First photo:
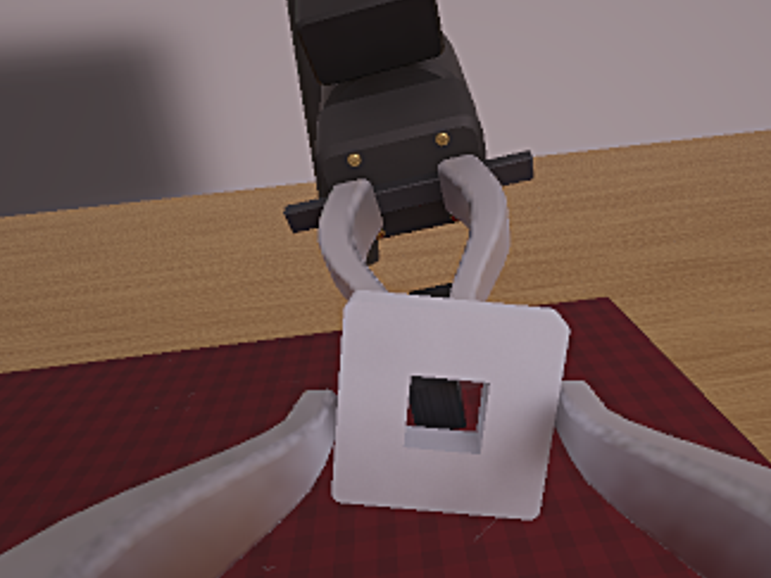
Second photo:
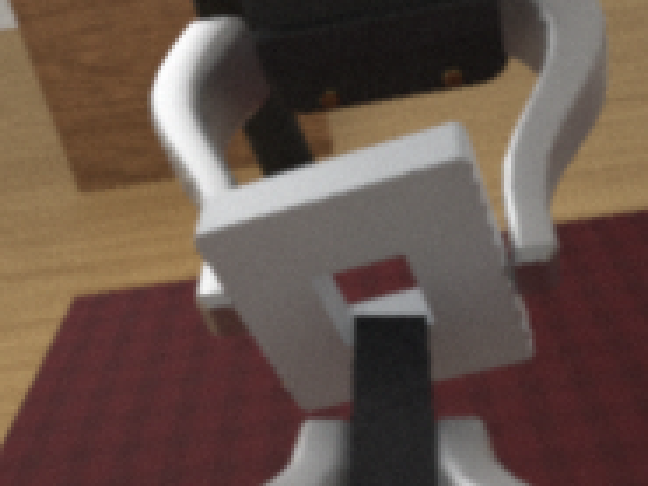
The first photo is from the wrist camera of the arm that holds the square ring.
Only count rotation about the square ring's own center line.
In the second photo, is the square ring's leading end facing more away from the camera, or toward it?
Toward

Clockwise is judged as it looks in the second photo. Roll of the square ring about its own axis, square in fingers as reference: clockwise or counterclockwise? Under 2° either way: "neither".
Counterclockwise

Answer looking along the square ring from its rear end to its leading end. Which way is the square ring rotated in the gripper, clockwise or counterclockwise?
Clockwise

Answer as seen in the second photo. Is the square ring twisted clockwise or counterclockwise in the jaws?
Counterclockwise
